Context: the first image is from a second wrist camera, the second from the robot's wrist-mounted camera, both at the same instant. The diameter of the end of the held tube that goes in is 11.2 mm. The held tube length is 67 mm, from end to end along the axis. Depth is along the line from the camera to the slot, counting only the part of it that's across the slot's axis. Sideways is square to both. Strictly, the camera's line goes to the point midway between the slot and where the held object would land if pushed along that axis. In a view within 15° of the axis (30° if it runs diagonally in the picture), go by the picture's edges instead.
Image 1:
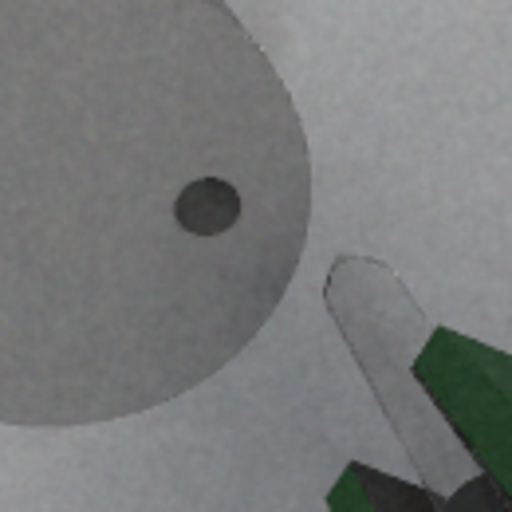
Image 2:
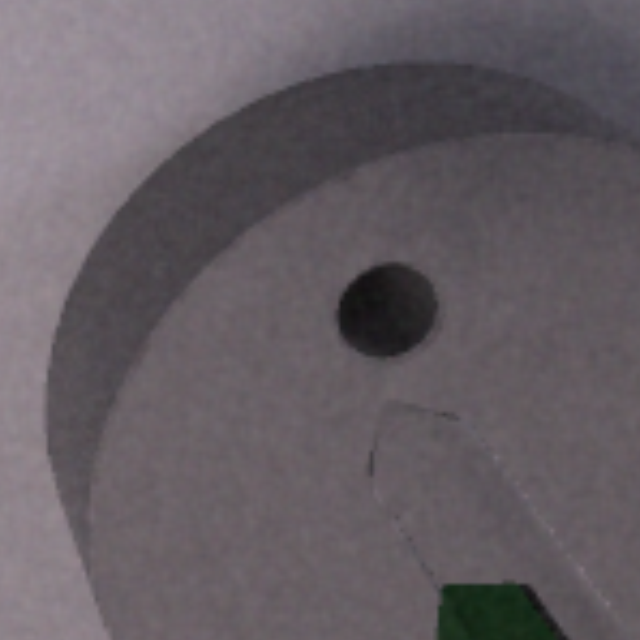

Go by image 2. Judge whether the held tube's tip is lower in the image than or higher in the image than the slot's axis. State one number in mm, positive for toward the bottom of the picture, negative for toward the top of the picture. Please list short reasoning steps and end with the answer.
Tip at (390, 411), slot at (389, 314)
Gap along the axis ≈ 39.1 mm
Pushed straight in, it lands at (274, 265)
Its miss has a component of 51.7 px toward the top of the picture
Scale that way ≈ 7.51 px/mm
Offset = 51.7 / 7.51 = 6.9 mm
=> -6.9

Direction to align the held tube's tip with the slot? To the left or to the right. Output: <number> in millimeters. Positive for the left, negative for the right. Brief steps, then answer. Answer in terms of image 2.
Tip at (390, 411), slot at (389, 314)
Gap along the axis ≈ 39.1 mm
Pushed straight in, it lands at (274, 265)
Its miss has a component of 120.0 px to the left
Scale that way ≈ 7.97 px/mm
Offset = 120.0 / 7.97 = 15.1 mm
=> -15.1

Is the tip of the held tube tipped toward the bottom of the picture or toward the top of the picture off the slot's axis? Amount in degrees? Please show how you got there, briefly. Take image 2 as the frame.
Tip at (390, 411)
20 mm back along its center line: (465, 521)
If it were straight, that would be at (471, 514)
The difference has a component of 6.9 px toward the bottom of the picture
At about 9.92 px/mm, that's 6.9 / 9.92 = 0.7 mm
Its tail end leans asin(0.7 / 20) = 2° that way, so its tip points toward the top of the picture
=> 2° up

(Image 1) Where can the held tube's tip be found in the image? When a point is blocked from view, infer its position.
(342, 260)

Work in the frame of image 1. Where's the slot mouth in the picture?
(208, 209)

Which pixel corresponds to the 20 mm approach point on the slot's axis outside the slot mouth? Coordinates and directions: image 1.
(230, 260)

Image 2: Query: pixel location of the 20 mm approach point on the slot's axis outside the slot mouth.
(453, 386)

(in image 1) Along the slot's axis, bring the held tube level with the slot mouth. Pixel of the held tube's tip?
(279, 159)

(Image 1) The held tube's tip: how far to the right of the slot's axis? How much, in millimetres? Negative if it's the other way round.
16.2

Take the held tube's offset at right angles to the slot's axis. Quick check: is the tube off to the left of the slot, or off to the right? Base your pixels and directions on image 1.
It's off to the right.
